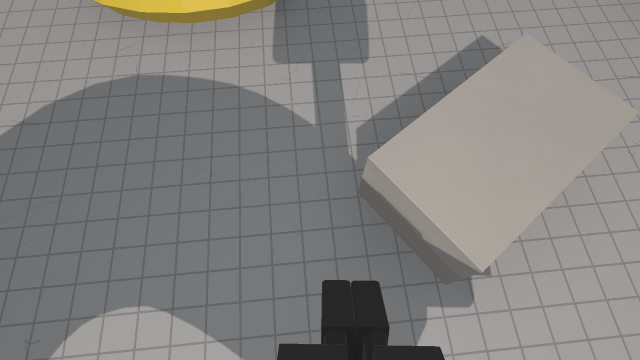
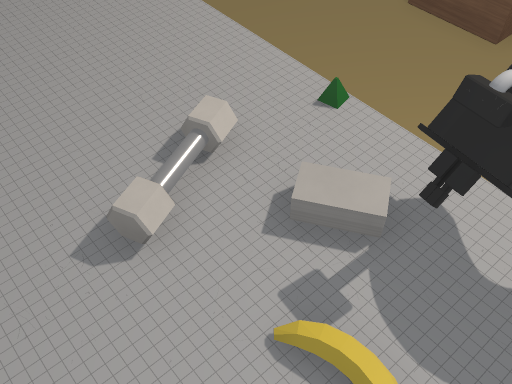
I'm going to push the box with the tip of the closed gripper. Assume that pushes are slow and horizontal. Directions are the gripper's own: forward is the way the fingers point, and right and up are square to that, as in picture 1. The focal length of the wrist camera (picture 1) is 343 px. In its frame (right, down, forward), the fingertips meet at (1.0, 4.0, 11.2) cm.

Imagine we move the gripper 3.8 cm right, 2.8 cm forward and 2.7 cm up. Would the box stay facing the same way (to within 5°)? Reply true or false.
true

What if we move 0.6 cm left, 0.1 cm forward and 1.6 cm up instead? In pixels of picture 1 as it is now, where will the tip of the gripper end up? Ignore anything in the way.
(331, 262)
